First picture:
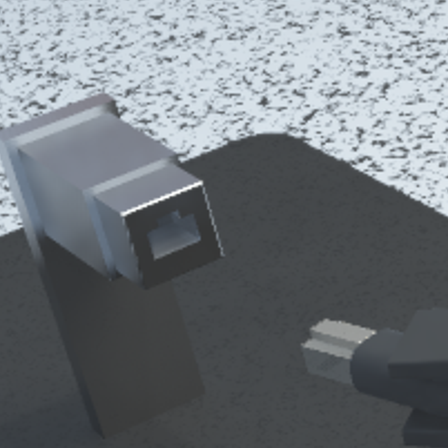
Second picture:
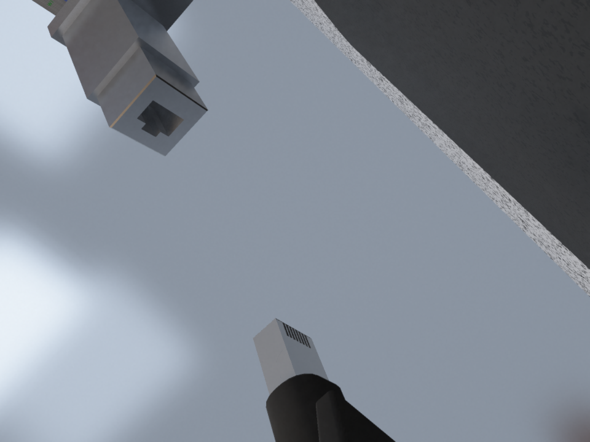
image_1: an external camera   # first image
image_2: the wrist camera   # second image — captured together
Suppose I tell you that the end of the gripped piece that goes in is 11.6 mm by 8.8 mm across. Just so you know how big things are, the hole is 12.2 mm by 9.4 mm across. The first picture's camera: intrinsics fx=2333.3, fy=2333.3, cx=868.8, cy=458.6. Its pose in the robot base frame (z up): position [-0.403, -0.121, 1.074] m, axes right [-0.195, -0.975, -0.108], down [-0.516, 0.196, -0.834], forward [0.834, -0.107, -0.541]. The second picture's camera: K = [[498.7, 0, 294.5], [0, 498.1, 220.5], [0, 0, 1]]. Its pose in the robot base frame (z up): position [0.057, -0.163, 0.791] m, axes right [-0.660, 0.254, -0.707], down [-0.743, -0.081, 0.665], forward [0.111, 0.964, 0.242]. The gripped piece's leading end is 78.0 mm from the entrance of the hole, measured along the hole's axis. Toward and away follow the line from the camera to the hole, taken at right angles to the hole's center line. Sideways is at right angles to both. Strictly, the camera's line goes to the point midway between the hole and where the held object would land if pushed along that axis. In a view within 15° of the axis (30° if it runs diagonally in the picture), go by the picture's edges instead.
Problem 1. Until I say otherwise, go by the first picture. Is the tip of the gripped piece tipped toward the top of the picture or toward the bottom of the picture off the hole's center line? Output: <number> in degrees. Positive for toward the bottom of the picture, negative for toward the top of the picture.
+13.2
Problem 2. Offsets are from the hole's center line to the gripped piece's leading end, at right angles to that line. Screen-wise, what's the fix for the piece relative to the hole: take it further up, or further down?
Take it further up on the screen.
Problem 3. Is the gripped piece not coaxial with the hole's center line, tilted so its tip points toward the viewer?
yes
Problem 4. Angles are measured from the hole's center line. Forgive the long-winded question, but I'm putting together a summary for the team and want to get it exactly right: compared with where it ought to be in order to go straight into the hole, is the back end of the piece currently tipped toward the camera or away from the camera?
Away
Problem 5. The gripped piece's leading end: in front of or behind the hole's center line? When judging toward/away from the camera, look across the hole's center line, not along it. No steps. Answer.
in front
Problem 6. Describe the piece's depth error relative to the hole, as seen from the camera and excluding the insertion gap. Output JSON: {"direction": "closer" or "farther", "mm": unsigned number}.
{"direction": "closer", "mm": 1.8}
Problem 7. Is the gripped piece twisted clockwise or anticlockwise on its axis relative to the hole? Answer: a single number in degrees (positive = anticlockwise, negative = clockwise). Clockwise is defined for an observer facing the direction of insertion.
-0.9
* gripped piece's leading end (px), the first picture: (322, 346)
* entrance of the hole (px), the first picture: (174, 236)
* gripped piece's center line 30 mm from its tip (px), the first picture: (426, 375)
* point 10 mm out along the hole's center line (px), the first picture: (192, 248)
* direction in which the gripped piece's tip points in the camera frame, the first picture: [-0.84, -0.23, 0.49]
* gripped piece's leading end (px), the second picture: (282, 337)
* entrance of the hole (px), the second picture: (161, 119)
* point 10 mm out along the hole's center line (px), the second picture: (171, 139)
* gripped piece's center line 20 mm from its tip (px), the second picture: (312, 420)
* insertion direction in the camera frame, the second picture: [-0.45, -0.69, 0.57]
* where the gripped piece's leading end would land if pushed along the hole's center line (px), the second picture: (168, 123)
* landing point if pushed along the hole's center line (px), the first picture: (162, 240)
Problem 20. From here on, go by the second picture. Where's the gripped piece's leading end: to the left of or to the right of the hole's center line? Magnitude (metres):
right, 0.0013 m
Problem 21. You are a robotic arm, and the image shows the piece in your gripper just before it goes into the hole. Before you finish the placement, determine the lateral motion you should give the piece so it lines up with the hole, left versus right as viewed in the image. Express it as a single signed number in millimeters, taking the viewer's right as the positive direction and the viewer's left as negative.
-1.3 mm
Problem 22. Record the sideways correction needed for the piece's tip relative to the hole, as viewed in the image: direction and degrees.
Left, 6.8°
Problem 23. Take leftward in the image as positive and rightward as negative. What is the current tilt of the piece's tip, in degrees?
-6.8°
